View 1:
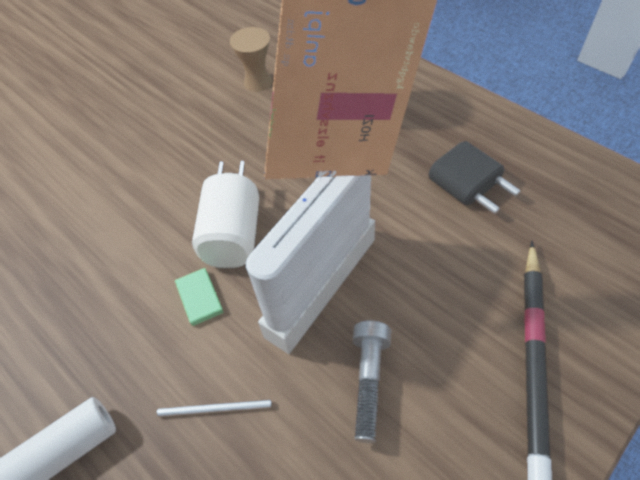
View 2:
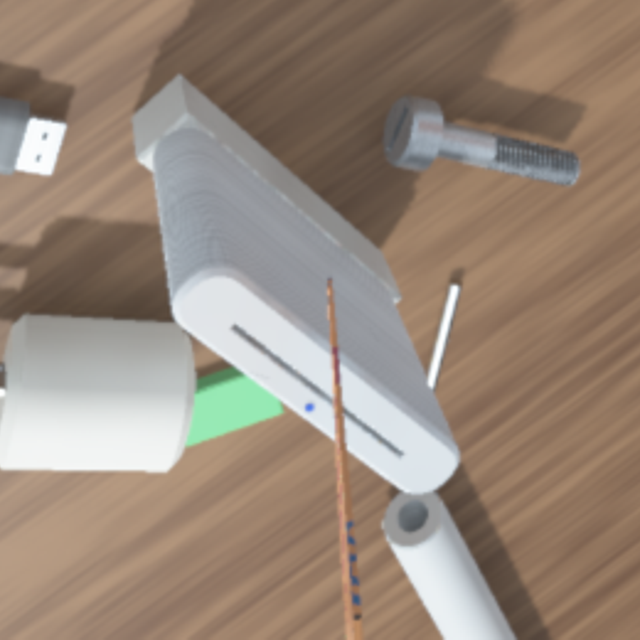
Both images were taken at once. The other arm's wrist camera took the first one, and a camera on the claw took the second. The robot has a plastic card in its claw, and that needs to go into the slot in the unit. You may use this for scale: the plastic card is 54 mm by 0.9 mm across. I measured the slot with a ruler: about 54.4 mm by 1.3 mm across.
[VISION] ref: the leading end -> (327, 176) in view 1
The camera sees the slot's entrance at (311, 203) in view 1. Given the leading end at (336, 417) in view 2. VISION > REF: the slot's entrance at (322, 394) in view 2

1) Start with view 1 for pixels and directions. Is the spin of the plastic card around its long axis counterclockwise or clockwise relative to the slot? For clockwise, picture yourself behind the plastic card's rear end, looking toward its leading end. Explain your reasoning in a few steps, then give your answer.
Across its leading end, its midline runs from (267, 178) to (383, 174)
Matched to the slot, that would run from (291, 203) to (358, 153)
So it's rolled about 40° clockwise
Answer: clockwise
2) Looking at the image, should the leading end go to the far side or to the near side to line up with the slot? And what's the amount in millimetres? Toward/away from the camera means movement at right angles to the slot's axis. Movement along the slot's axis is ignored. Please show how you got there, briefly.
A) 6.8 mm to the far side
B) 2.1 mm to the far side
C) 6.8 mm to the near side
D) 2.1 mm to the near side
View 1: leading end at (327, 176), slot at (311, 203)
View 2: leading end at (336, 417), slot at (322, 394)
Let g be the gap along the axis, d the offset away from view 1's camera, and s the offset to the right in view 1
s ≈ 8.1 mm
In view 1 it looks 10.4 mm out along the axis: 0.61 g + 0.79 d - 0.02 s = 10.4
In view 2 it looks 4.5 mm out along the axis: 0.71 g - 0.28 d - 0.65 s = 4.5
Solving: g = 14.6 mm, d = 2.1 mm
Answer: D
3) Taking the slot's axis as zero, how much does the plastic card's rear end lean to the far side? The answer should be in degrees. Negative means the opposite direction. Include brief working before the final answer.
If it were straight, the plastic card would be seen about 41° from end-on
It's seen about 56° from end-on
Its rear end leans 56 - 41 = 15° to the far side, so its leading end points to the near side
Answer: +15
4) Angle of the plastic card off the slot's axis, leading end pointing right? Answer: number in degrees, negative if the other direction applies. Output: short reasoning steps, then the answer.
Leading end at (327, 176)
50 mm back along its center line: (350, 62)
If it were straight, that would be at (320, 80)
The difference has a component of 32.4 px right
At about 2.88 px/mm, that's 32.4 / 2.88 = 11.2 mm
Its rear end leans asin(11.2 / 50) = 13° that way, so its leading end points left
Answer: -13
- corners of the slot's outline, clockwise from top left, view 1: (342, 165), (345, 166), (276, 246), (274, 245)
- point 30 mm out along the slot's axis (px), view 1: (305, 157)
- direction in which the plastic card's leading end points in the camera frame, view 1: [-0.15, 0.74, 0.65]
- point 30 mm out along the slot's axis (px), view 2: (361, 521)
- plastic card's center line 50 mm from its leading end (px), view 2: (351, 614)
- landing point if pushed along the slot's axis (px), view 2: (319, 362)
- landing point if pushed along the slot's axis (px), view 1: (329, 198)
